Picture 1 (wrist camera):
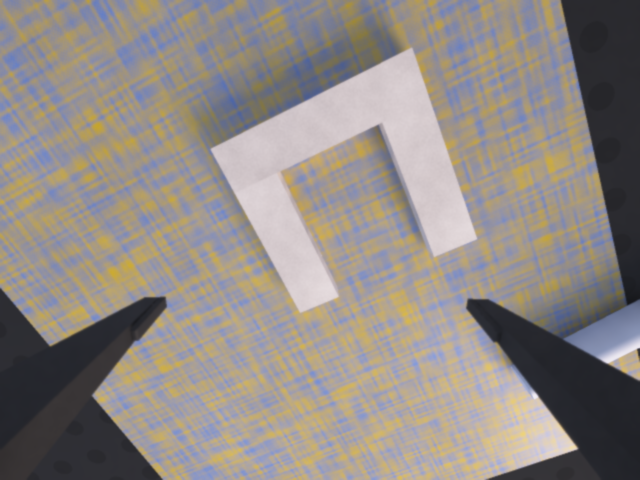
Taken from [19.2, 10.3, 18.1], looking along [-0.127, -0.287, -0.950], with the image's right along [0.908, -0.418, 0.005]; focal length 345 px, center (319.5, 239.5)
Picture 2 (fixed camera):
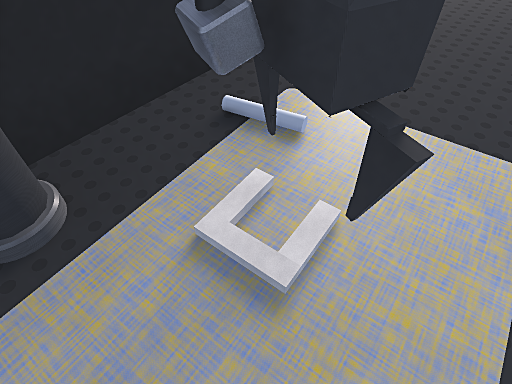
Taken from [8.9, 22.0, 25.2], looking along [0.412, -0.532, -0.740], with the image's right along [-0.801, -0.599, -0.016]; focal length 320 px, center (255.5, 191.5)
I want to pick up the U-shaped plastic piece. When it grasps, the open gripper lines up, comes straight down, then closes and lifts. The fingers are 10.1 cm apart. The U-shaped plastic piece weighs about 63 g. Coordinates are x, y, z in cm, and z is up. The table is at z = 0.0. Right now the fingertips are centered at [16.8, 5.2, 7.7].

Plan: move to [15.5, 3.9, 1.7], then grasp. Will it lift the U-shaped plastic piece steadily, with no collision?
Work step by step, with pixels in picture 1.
Open fingertips: [207, 276] and [402, 277]
Their height above the table: 1.7 cm
Way in: clear.
Between the pads: nothing. They close 0.5 cm short of it.
Answer: No.

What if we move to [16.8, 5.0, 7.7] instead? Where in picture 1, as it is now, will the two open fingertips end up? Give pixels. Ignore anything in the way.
[171, 307] and [468, 309]

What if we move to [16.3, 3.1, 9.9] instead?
[159, 401] and [499, 402]

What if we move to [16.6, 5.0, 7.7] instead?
[166, 308] and [462, 310]

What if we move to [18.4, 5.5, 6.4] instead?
[214, 261] and [490, 263]
